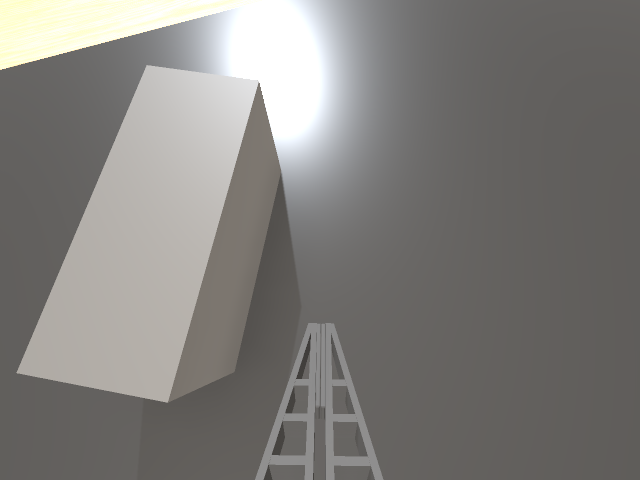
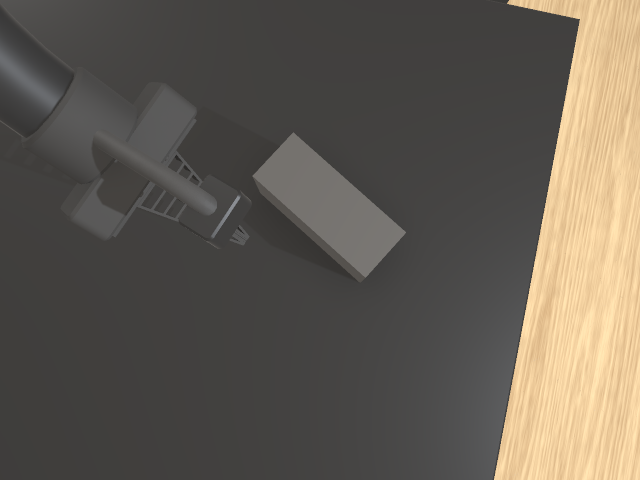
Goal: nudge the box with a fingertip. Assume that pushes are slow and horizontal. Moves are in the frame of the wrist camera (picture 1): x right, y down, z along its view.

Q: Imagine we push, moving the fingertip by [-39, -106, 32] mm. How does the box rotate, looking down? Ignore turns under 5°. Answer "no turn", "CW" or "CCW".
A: CCW

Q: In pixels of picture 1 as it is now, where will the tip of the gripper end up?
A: [241, 94]

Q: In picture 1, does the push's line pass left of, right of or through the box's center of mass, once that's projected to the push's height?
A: Right of it

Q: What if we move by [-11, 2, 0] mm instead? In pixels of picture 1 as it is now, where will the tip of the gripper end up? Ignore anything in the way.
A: [293, 335]

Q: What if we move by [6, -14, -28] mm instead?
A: [340, 309]
